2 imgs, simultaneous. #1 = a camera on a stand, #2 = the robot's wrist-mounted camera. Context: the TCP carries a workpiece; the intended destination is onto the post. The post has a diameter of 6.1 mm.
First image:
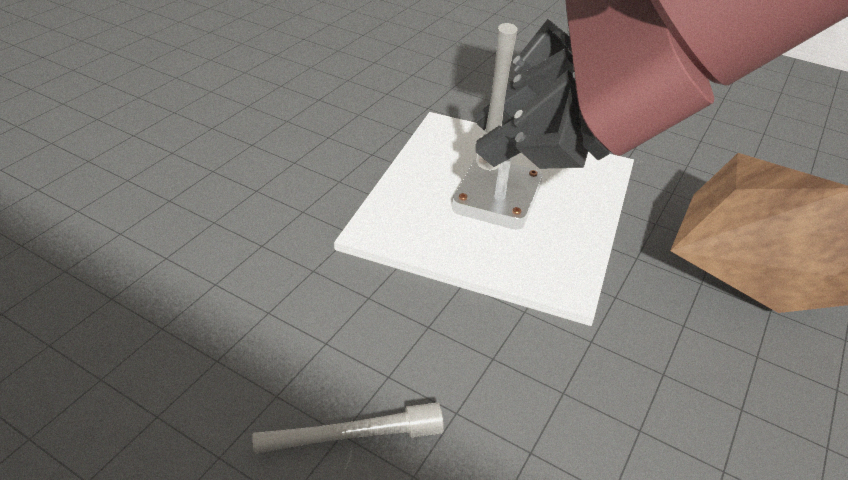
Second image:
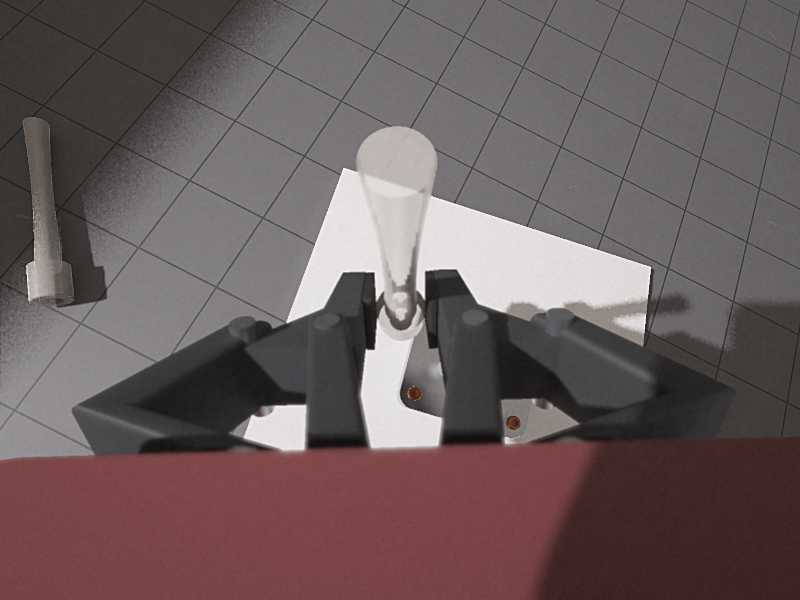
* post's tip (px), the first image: (505, 158)
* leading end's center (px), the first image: (488, 162)
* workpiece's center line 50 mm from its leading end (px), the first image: (500, 79)
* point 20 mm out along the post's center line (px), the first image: (510, 126)
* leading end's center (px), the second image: (401, 319)
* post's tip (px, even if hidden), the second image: (465, 360)
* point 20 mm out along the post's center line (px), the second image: (487, 351)
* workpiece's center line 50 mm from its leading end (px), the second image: (399, 254)
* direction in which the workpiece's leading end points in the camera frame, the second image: [0.01, 0.26, 0.97]
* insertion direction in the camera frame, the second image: [-0.13, 0.26, 0.96]
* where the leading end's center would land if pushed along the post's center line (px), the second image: (395, 327)
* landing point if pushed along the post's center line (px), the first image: (486, 180)
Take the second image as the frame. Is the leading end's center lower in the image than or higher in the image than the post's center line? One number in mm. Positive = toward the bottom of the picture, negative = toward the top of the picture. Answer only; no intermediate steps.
-10
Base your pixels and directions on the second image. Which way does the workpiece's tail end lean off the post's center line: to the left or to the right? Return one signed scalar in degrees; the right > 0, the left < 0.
-8
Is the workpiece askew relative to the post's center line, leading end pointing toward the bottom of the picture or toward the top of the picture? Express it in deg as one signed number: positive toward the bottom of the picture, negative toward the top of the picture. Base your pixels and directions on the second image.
0
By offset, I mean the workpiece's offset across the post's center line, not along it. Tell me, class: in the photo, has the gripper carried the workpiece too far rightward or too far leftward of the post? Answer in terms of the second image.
It has carried it too far leftward.
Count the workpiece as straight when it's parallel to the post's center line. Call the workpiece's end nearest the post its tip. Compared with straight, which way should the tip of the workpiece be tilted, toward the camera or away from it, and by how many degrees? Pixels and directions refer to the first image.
Toward the camera, 8°
